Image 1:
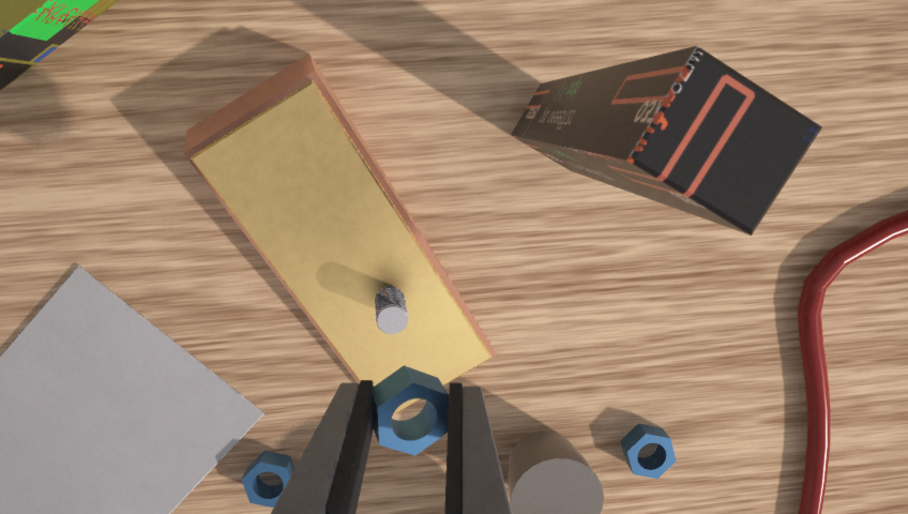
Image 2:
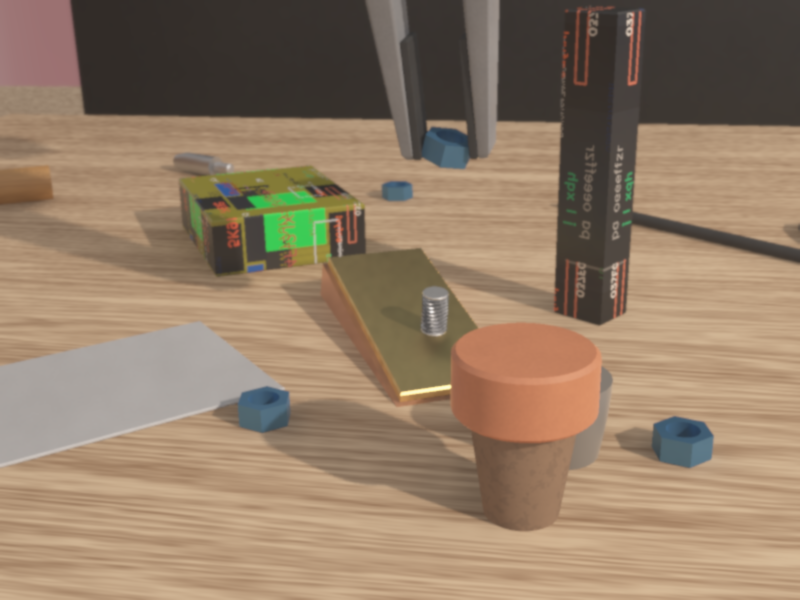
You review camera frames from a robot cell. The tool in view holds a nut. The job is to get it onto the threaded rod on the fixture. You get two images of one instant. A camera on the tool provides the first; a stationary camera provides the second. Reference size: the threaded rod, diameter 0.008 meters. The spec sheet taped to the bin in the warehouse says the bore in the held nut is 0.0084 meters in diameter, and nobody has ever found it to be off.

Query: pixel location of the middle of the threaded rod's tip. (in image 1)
x=392, y=320

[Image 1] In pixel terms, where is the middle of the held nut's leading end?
x=404, y=400

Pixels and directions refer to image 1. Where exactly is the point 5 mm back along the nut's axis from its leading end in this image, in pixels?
x=411, y=414

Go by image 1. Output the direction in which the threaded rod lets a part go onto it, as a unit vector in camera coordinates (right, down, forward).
[-0.14, -0.33, 0.93]

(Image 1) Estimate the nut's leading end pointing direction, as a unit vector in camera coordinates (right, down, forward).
[-0.31, -0.31, 0.90]

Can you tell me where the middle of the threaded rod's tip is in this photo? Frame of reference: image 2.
x=435, y=292

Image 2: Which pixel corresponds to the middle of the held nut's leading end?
x=445, y=159

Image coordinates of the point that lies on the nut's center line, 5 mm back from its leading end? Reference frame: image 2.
x=449, y=142

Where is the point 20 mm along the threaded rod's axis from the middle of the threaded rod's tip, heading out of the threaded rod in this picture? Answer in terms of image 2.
x=438, y=231

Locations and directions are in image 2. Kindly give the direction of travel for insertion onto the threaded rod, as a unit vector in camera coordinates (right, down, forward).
[-0.03, 0.88, 0.48]

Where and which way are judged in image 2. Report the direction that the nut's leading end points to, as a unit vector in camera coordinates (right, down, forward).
[-0.21, 0.84, 0.50]

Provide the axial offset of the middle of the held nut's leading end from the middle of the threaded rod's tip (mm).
41.2 mm

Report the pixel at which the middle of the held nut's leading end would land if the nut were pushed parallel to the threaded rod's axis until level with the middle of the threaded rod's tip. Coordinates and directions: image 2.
x=438, y=288

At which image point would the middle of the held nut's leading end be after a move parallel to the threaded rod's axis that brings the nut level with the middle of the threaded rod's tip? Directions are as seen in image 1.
x=393, y=309

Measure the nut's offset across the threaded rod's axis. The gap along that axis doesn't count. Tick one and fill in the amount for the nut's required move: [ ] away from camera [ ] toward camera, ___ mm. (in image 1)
Away from camera, 2.8 mm

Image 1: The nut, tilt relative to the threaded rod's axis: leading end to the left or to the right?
left

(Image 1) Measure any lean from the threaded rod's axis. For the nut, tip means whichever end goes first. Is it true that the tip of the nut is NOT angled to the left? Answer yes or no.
no
